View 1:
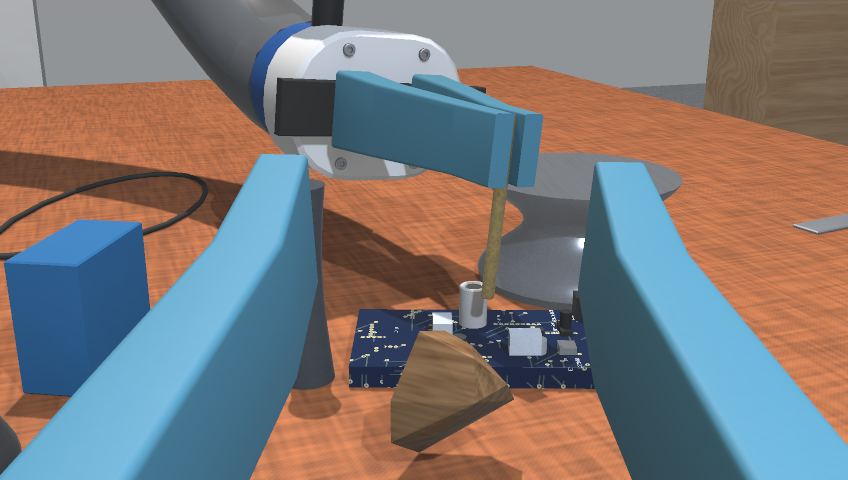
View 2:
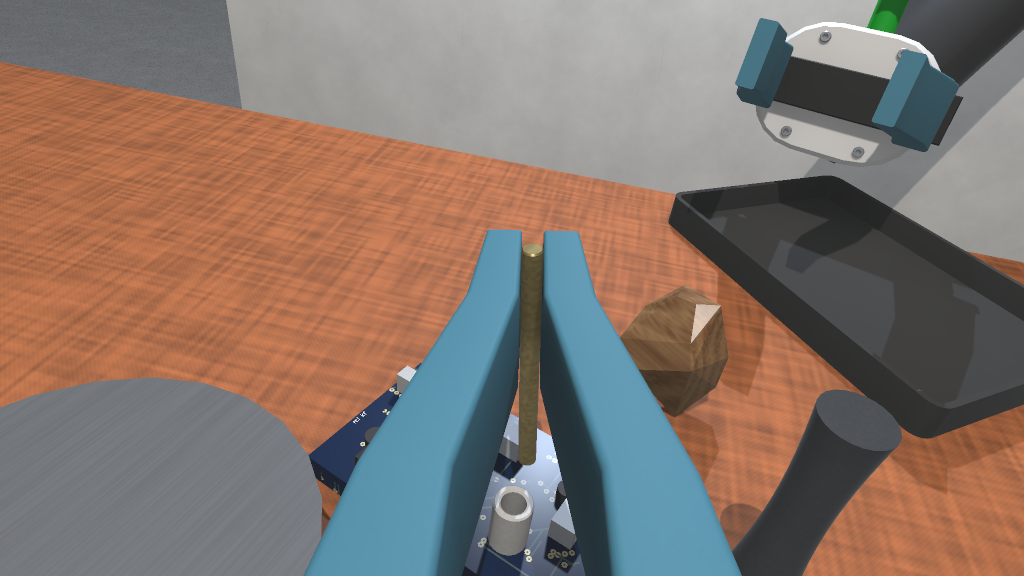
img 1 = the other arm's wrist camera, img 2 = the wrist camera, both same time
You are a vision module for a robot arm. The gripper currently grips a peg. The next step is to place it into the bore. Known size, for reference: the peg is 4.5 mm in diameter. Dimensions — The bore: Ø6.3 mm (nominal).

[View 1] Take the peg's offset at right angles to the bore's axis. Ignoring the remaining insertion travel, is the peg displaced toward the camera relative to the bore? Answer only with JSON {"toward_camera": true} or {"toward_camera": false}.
{"toward_camera": true}

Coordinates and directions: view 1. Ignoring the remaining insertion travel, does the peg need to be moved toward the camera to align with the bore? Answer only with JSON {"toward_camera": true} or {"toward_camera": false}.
{"toward_camera": false}

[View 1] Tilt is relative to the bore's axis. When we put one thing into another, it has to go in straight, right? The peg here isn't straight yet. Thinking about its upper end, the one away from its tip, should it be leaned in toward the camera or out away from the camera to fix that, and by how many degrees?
In toward the camera, 3.3 degrees.

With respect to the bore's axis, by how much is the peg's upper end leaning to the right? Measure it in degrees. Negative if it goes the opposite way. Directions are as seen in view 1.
5.0

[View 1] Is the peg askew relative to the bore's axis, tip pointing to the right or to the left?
left
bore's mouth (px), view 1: (473, 285)
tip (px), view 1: (487, 297)
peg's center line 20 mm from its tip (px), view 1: (494, 241)
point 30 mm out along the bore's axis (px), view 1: (475, 203)
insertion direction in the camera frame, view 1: [0.00, 0.95, 0.31]
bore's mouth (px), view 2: (514, 502)
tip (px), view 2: (527, 459)
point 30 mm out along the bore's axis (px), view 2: (529, 414)
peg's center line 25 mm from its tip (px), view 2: (528, 388)
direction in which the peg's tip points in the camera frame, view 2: [0.00, 0.81, 0.58]
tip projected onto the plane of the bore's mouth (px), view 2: (526, 460)
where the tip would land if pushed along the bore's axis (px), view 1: (487, 298)

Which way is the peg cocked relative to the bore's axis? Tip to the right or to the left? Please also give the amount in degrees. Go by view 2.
6.0° right

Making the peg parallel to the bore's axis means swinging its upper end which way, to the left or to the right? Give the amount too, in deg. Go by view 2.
6.0° right
